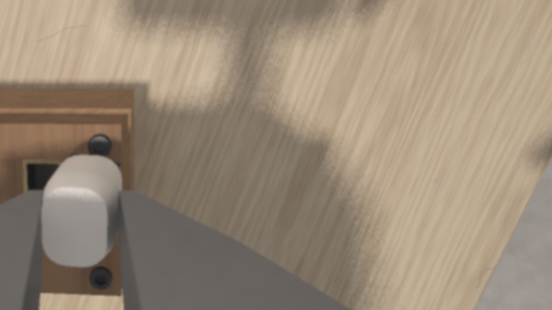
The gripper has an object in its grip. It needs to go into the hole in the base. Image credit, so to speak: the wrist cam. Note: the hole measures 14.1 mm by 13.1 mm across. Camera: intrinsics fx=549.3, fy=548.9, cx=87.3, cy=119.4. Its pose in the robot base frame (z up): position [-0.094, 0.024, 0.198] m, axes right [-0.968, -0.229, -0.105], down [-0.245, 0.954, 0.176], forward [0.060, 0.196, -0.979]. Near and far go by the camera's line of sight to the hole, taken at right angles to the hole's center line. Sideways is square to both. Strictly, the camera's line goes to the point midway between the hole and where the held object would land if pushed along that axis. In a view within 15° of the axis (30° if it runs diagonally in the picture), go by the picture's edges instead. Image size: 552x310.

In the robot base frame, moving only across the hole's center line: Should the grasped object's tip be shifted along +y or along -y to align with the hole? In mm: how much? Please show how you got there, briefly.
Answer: Move right ≈ -9.7 mm, along [-0.98, 0.17, 0.00]
Move farther from the camera ≈ 8.0 mm, along [0.17, 0.98, 0.00]
y: -9.7 × 0.17 + 8.0 × 0.98 = 6.2 mm
So: 6.2 mm +y
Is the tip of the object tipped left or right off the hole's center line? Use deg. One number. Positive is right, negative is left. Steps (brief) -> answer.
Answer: Tip at (95, 180)
30 mm back along its center line: (75, 224)
If it were straight, that would be at (82, 222)
The difference has a component of 5.5 px left
At about 4.88 px/mm, that's 5.5 / 4.88 = 1.1 mm
Its back end leans asin(1.1 / 30) = 2° that way, so its tip points right
So: 2
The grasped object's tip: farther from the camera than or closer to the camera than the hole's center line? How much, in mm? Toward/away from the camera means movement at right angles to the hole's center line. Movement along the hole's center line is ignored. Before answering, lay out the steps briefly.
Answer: Tip at (95, 180), hole at (51, 189)
Gap along the axis ≈ 2.4 mm
Pushed straight in, it lands at (96, 178)
Its miss has a component of 28.8 px closer to the camera
Scale that way ≈ 3.61 px/mm
Offset = 28.8 / 3.61 = 8.0 mm
So: 8.0 mm closer
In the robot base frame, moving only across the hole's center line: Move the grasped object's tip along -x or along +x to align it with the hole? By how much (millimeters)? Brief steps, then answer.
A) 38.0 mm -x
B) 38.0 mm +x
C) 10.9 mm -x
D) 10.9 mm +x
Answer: Move right ≈ -9.7 mm, along [-0.98, 0.17, 0.00]
Move farther from the camera ≈ 8.0 mm, along [0.17, 0.98, 0.00]
x: -9.7 × -0.98 + 8.0 × 0.17 = 10.9 mm
So: D
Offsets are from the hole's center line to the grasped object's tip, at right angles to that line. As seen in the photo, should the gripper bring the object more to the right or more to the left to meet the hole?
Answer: It should bring it more to the left.
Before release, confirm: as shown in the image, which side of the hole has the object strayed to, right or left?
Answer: Right
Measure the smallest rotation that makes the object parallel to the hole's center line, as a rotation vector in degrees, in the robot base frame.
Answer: [2, -3, 0]
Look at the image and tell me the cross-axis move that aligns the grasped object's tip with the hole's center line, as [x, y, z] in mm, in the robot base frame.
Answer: [11.0, 6.1, 0.0]
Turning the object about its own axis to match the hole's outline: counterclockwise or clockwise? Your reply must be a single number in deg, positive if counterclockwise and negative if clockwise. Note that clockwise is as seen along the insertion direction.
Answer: 1
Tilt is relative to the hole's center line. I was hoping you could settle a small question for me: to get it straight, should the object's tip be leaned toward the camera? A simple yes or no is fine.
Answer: No
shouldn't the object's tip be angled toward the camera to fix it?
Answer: no
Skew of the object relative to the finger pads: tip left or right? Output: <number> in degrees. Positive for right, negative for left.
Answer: 10
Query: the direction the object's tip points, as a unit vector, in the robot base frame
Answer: [-0.04, -0.03, -1.00]
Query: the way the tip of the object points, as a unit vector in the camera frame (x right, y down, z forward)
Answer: [0.15, -0.19, 0.97]
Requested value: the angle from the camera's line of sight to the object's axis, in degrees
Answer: 19
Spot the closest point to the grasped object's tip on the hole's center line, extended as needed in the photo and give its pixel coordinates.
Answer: (49, 191)
